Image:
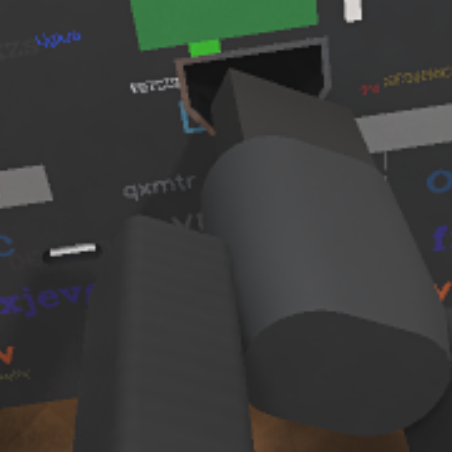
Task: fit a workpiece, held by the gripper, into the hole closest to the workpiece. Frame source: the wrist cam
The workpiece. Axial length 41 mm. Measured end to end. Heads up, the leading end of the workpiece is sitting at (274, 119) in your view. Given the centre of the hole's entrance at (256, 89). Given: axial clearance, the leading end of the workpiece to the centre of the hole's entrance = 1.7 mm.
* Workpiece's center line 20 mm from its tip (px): (301, 217)
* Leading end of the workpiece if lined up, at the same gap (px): (257, 95)
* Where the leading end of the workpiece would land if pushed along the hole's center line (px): (272, 112)
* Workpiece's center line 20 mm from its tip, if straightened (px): (298, 218)
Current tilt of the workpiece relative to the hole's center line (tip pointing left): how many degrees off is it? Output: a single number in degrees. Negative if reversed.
0.9
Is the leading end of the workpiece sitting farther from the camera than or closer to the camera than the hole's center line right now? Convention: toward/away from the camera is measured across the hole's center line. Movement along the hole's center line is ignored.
Farther
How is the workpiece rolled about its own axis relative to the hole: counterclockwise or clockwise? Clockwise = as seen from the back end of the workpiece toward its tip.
Clockwise
